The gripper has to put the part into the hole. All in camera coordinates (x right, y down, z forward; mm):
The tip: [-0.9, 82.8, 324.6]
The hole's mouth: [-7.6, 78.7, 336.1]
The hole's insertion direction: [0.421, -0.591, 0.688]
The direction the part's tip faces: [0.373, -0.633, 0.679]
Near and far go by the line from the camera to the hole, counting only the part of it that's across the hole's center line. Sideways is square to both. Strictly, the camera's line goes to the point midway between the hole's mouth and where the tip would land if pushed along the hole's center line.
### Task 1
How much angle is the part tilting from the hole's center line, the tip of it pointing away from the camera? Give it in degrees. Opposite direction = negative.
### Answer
-1

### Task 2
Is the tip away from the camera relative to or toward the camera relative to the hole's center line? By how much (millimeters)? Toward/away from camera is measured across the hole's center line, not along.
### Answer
7.5 mm toward

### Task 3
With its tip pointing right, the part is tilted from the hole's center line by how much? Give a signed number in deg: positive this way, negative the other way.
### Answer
-3

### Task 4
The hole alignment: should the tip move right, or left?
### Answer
left
